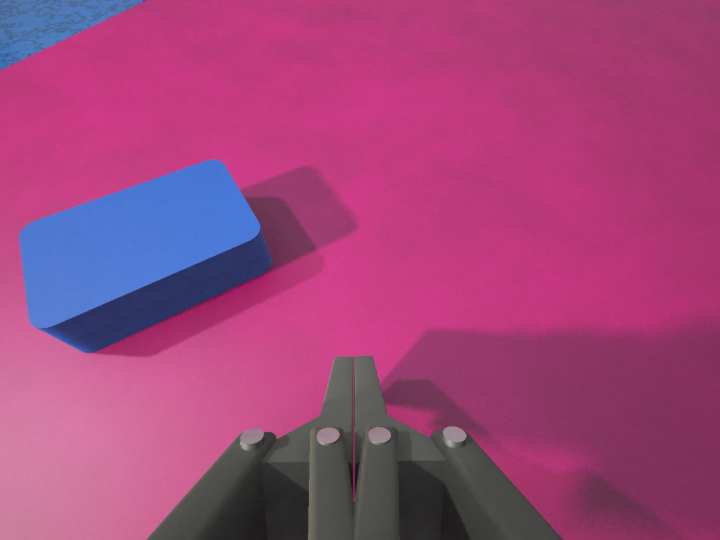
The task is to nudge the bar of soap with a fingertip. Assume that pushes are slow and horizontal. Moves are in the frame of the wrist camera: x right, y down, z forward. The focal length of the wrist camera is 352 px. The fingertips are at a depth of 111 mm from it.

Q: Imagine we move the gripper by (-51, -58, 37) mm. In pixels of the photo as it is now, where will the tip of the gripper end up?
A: (232, 217)

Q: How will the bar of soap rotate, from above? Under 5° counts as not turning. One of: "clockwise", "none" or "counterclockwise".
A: counterclockwise

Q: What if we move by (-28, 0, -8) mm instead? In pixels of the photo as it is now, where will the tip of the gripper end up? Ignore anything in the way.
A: (256, 394)
